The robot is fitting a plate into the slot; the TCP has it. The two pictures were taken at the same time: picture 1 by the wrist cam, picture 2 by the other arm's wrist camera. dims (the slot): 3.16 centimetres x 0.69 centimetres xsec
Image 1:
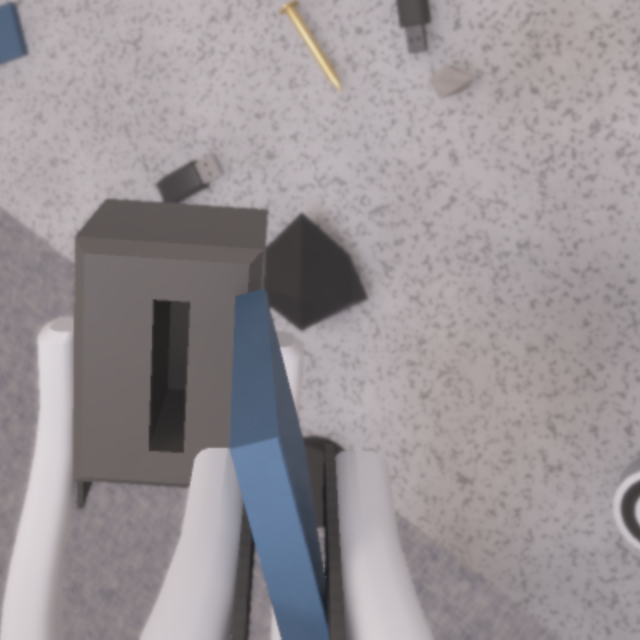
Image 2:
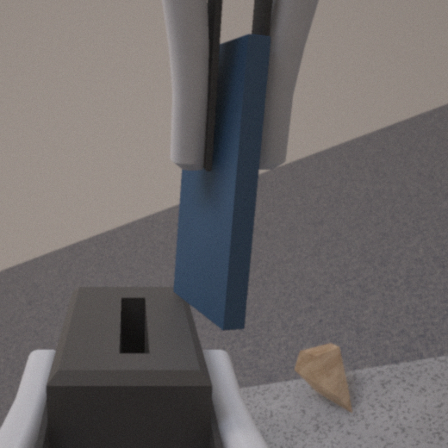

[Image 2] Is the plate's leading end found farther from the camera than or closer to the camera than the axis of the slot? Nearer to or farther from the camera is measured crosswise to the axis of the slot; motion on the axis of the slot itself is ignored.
Farther
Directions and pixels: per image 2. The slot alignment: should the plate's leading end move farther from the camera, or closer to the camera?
Closer
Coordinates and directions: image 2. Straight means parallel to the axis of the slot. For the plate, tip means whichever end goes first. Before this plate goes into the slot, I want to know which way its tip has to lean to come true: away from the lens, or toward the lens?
Away from the lens
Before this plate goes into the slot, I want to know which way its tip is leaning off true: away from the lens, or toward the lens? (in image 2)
Toward the lens
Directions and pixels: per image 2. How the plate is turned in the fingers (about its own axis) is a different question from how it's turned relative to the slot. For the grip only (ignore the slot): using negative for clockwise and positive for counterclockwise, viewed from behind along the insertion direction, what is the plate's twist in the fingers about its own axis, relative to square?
15°
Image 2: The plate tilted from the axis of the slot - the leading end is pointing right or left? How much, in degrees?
Left, 3 degrees
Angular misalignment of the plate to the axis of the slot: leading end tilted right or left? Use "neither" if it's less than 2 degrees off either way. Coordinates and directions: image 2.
Left
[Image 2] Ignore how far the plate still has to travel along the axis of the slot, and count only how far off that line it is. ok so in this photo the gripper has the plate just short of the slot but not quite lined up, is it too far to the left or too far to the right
too far to the right
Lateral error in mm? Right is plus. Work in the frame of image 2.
18.6 mm
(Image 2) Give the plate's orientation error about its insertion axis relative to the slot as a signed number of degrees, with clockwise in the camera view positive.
-17°
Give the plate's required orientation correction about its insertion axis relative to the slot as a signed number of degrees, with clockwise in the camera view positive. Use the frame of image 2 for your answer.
17°
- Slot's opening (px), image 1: [168, 378]
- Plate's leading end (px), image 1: [269, 367]
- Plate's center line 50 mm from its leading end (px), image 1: [280, 492]
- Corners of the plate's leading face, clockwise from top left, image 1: [235, 295], [265, 288], [303, 437], [274, 445]
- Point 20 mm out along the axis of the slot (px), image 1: [152, 429]
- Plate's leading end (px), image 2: [205, 308]
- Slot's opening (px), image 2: [133, 322]
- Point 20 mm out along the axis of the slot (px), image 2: [133, 248]
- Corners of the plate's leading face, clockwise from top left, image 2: [173, 292], [191, 291], [244, 329], [222, 331]
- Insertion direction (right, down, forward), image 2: [0.00, 0.97, 0.25]
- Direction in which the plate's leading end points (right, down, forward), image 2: [-0.05, 0.99, 0.15]
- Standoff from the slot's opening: 0.17 cm
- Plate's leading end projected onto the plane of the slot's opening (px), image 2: [204, 314]
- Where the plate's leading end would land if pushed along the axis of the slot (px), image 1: [270, 364]
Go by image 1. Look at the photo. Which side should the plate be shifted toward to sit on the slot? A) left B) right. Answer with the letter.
A
